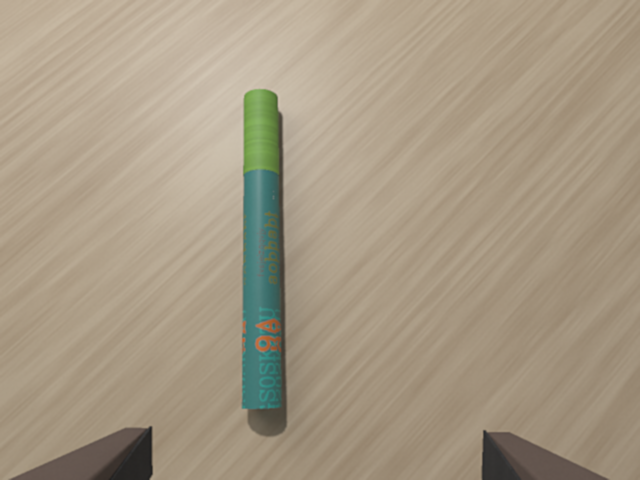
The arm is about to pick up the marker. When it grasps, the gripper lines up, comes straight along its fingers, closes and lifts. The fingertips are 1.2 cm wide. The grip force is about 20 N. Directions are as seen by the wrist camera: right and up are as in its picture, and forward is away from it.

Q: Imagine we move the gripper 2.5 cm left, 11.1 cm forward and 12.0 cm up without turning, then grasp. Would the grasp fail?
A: Yes.

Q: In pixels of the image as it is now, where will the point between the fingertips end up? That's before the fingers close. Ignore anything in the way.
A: [262, 85]
